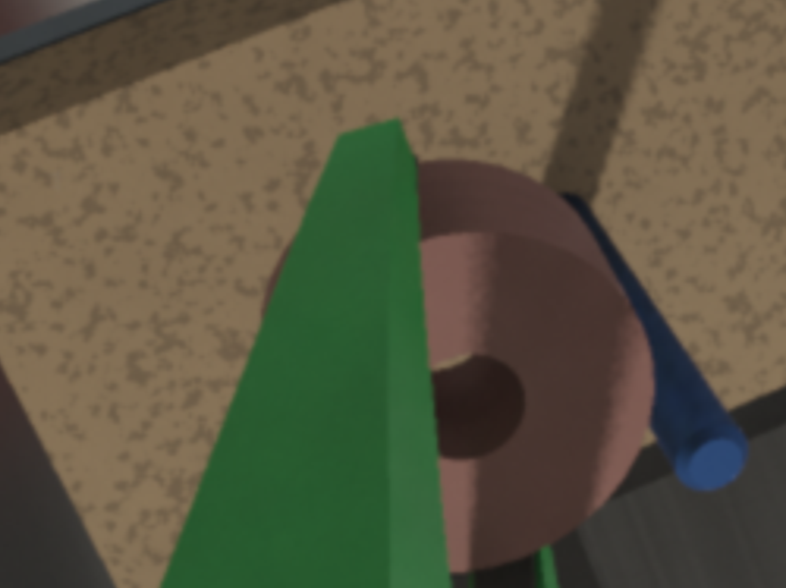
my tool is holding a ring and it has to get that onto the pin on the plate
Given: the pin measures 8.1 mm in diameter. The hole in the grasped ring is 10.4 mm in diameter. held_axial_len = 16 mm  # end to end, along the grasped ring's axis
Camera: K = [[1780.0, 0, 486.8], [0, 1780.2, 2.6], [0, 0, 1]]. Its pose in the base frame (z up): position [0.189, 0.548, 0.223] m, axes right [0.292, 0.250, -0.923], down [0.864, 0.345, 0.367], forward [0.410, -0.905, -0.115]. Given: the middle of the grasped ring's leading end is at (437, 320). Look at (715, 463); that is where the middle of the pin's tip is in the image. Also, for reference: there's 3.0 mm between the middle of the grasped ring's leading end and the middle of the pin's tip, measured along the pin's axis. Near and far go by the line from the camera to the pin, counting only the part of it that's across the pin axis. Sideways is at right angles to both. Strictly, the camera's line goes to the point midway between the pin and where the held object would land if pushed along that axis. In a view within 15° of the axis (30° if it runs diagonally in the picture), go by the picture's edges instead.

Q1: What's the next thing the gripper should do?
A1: Tilt the ring's back end 2° to the right and 3° away from the viewer, pivoting on its leading end. Move the ring 17 mm to the right and 34 mm away from the viewer. Then guide it straight on.
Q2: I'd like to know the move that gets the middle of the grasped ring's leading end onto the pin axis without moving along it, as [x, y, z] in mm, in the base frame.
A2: [31.5, 0.0, -21.8]
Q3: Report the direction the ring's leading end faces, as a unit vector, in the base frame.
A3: [0.05, -1.00, -0.05]
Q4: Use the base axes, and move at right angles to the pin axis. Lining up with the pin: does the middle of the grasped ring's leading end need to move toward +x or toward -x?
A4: +x
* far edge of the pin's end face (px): (726, 483)
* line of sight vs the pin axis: 41°
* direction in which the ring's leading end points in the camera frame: [-0.19, -0.32, 0.93]
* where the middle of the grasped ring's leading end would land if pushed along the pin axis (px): (430, 304)
